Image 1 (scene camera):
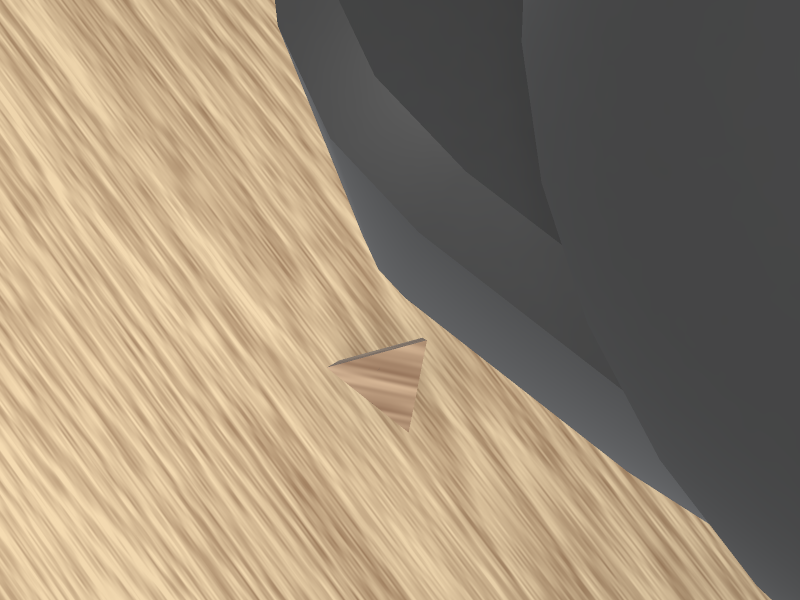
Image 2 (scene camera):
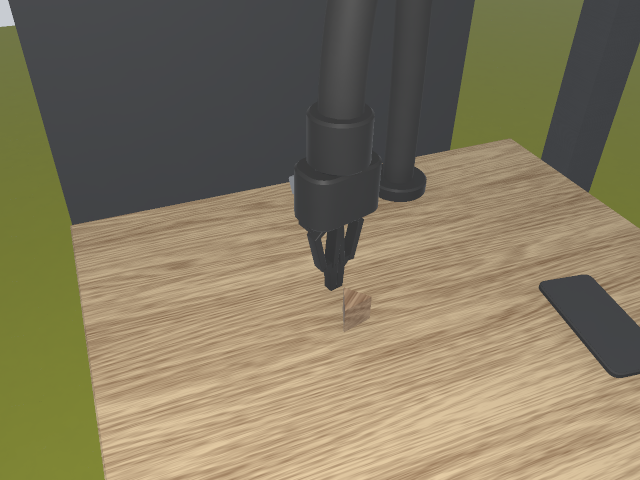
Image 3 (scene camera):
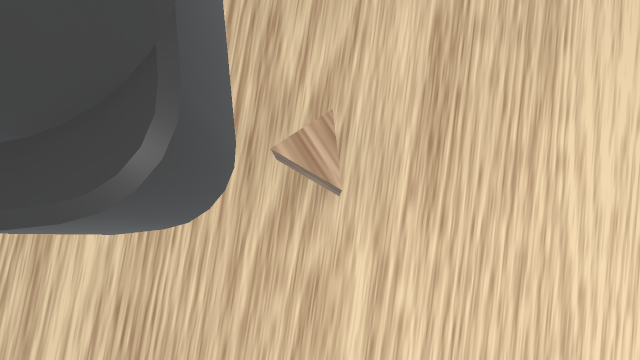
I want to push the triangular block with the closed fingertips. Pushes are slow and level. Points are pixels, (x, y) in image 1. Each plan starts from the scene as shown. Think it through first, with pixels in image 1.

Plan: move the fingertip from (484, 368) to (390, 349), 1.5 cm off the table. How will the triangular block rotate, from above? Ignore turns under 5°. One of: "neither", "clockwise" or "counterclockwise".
Center of mass: (388, 374)
Looking along the push, its line passes 1.0 cm right of the center of mass.
Pushing on the right turns it counterclockwise.
Answer: counterclockwise

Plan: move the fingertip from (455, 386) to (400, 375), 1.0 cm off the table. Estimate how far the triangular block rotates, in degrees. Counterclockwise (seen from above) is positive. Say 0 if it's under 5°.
Center of mass: (388, 374)
The line of the push goes through the center of mass.
That leaves almost no lever to turn it.
Answer: 0
